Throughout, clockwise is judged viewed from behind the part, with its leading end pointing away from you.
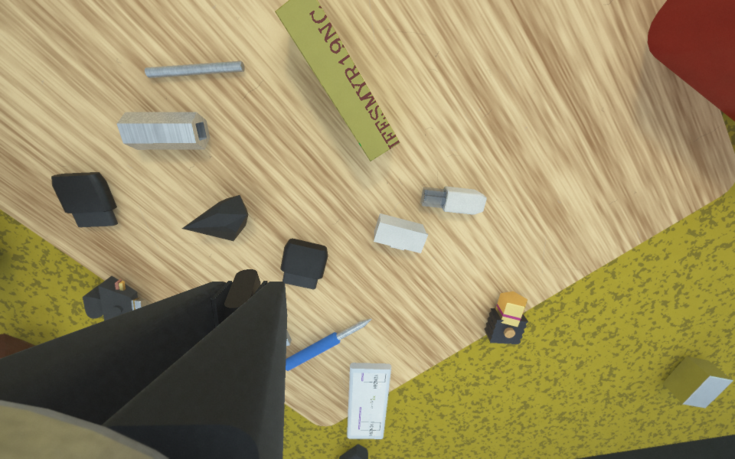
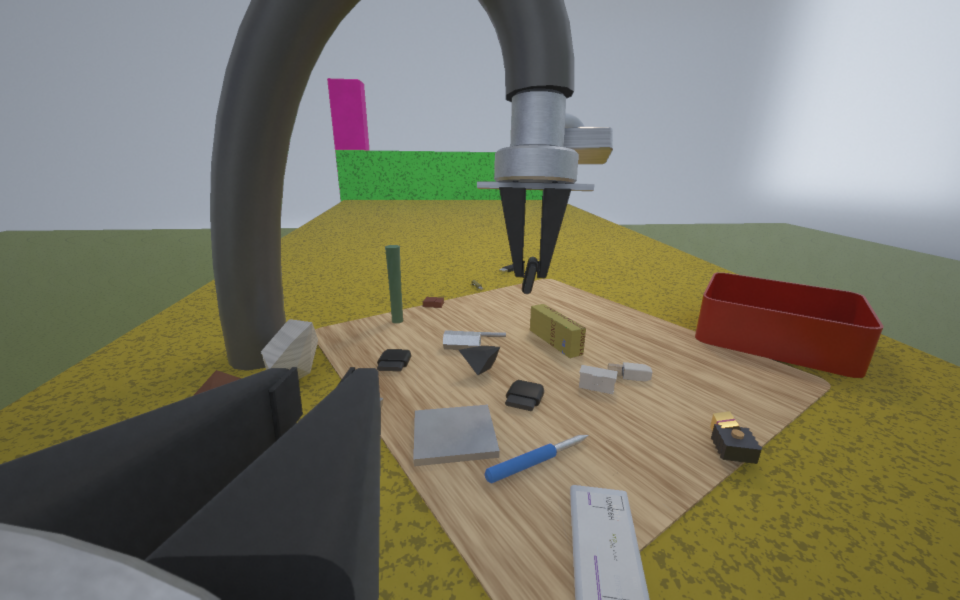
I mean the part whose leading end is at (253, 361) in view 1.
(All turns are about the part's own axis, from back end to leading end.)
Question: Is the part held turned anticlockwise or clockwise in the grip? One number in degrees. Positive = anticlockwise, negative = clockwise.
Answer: 11.2
